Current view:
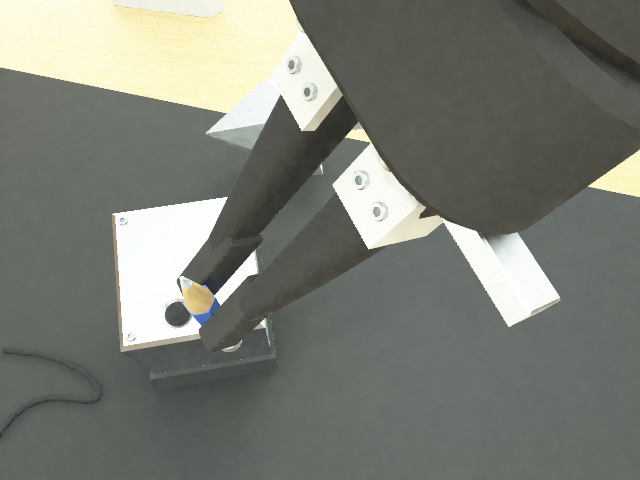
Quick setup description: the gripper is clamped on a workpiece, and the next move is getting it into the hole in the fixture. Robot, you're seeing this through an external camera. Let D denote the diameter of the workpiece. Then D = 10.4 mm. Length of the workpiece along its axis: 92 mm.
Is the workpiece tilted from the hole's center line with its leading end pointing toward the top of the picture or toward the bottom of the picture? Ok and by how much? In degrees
0.8 degrees up
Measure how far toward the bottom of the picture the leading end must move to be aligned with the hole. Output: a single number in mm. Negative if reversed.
-13.4
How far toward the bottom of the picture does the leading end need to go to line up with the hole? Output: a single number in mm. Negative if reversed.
-13.4
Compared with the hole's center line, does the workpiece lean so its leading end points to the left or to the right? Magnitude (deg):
2.1 degrees right
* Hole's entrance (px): (177, 313)
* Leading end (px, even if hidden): (229, 340)
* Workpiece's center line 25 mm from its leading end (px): (220, 328)
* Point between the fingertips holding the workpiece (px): (206, 312)
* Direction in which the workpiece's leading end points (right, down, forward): [0.00, 0.34, 0.94]
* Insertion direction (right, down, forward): [-0.04, 0.36, 0.93]
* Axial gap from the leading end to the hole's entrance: 8.8 mm
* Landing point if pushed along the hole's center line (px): (232, 344)
